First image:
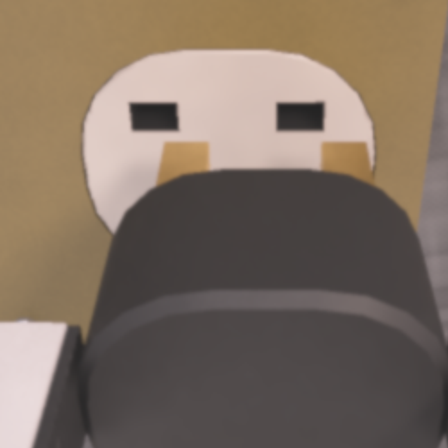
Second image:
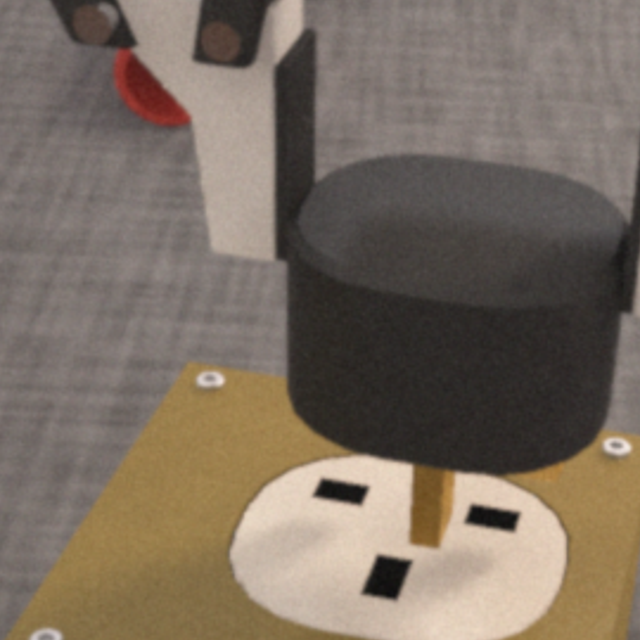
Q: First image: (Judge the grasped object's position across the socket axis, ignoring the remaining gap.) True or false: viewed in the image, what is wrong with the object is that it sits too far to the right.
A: True
